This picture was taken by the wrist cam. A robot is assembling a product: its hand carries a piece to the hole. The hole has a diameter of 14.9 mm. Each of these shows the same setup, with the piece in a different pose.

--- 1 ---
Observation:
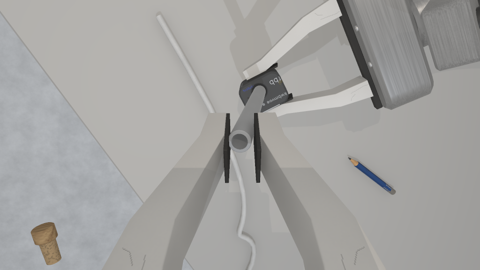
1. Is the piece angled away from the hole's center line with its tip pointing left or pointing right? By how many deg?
Right, 5.5°

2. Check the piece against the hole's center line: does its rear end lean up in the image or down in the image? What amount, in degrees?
Up, 1.1°
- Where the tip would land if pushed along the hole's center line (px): [259, 89]

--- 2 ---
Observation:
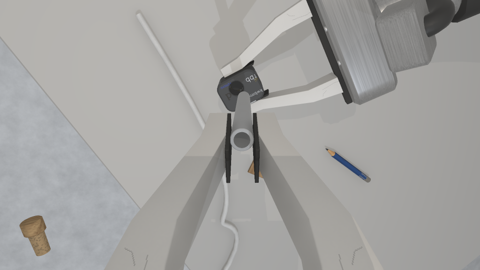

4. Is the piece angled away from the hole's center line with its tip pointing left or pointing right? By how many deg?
Right, 0.9°

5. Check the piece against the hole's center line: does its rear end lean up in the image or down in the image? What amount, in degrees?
Up, 6.1°
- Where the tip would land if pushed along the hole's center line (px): [243, 91]

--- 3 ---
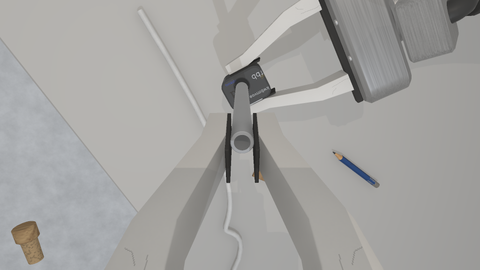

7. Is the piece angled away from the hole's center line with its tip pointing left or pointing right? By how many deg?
0.0°

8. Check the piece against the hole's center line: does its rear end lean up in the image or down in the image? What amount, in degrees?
0.0°
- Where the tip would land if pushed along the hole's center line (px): [241, 85]

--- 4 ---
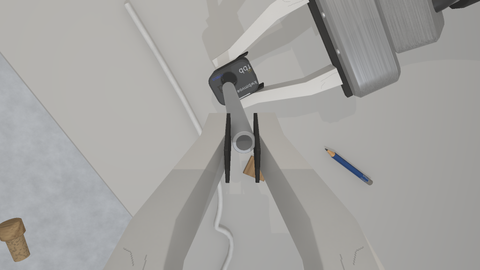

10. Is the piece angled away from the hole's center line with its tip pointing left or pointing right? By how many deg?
Left, 5.5°

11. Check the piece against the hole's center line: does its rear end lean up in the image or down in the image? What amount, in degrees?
Down, 0.1°
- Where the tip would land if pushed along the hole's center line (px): [228, 86]
